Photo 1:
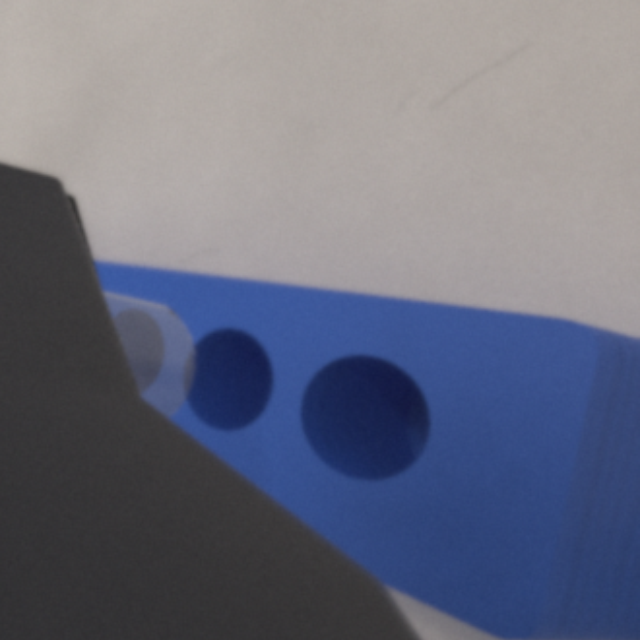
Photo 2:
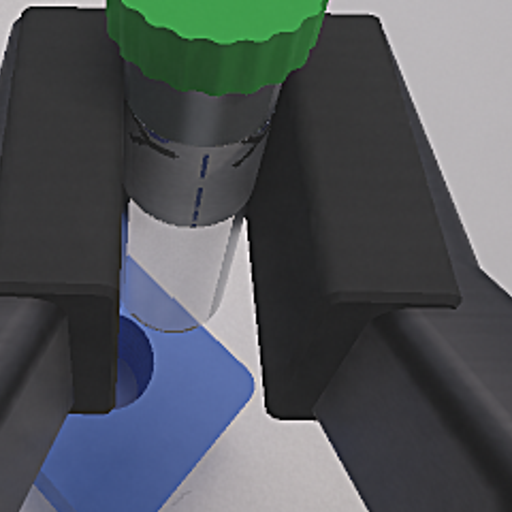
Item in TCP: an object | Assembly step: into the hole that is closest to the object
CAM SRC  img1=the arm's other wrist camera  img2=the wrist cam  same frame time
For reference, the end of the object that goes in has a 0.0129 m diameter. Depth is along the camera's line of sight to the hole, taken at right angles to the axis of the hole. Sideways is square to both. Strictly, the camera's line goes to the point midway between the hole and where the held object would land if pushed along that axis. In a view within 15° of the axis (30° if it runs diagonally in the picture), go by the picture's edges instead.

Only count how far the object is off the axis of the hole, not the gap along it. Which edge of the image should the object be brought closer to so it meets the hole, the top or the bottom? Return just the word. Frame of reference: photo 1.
bottom
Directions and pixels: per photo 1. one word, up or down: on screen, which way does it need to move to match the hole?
down
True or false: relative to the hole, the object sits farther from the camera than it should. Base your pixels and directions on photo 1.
False
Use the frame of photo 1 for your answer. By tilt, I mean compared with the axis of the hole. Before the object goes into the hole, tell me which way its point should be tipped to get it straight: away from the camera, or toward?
Away
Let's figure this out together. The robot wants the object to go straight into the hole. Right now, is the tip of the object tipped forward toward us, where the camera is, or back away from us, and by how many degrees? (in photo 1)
Forward toward us, 7 degrees.
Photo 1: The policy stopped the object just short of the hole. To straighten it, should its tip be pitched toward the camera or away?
Its tip should be pitched away from the camera.
